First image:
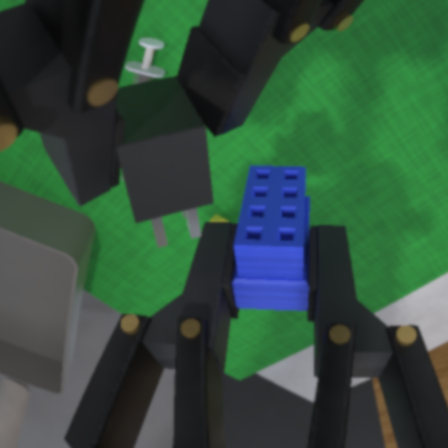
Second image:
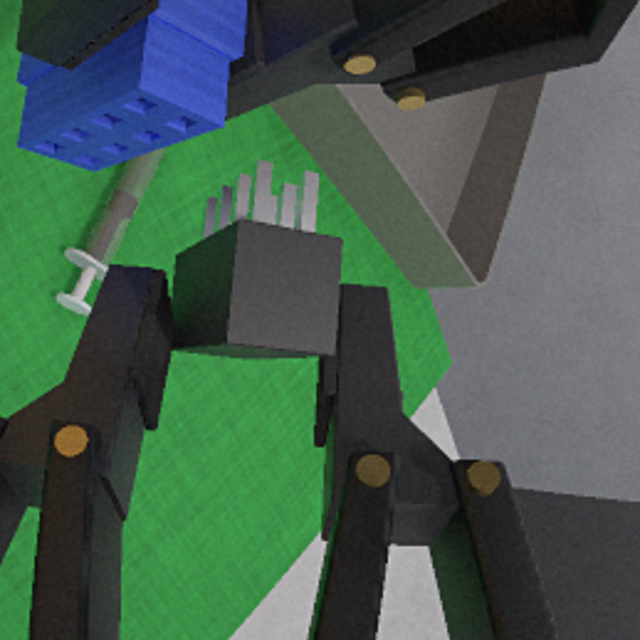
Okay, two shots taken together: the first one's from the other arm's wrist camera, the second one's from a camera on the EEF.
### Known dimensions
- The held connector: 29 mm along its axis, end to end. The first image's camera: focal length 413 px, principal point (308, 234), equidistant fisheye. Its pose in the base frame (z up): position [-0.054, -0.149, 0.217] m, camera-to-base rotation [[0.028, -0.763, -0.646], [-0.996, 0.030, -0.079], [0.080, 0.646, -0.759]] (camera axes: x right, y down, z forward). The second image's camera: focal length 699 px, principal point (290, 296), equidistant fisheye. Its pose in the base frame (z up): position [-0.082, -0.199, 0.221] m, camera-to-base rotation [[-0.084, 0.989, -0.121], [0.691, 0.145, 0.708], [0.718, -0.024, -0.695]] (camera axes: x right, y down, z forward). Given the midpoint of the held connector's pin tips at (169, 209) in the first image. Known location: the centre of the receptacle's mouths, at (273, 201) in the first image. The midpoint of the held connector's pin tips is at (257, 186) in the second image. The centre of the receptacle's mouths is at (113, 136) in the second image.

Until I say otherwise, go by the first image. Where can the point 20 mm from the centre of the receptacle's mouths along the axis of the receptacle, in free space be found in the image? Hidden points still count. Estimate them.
(271, 135)
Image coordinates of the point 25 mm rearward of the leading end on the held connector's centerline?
(153, 119)
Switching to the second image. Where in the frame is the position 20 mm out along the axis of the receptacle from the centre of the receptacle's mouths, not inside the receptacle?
(100, 262)
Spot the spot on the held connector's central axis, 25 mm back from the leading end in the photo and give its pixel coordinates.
(243, 332)
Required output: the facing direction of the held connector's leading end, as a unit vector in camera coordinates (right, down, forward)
[0.08, -0.99, 0.15]
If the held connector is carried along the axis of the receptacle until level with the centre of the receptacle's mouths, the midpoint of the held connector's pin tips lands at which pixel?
(257, 172)
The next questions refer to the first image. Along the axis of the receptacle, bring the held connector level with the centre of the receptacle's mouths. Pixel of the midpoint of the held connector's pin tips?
(171, 216)
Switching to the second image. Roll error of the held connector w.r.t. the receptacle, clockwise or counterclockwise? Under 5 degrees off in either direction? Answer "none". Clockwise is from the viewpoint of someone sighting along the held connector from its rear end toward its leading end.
counterclockwise
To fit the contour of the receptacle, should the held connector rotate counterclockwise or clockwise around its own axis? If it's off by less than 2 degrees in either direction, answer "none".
clockwise
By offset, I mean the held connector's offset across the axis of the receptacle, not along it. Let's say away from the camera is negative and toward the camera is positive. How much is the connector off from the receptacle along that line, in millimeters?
-12 mm
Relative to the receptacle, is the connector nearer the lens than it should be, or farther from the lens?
Farther
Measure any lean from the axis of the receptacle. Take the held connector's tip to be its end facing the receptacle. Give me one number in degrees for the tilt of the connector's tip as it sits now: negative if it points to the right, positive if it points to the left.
-3°
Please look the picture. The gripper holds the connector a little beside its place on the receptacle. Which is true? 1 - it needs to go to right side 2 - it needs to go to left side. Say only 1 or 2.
2
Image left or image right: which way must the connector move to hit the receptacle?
Image left
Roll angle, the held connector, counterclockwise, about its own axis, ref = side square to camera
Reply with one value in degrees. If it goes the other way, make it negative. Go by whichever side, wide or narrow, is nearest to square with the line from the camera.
-21
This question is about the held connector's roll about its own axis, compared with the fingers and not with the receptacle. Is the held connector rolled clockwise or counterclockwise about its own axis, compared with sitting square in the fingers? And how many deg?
clockwise, 25 degrees
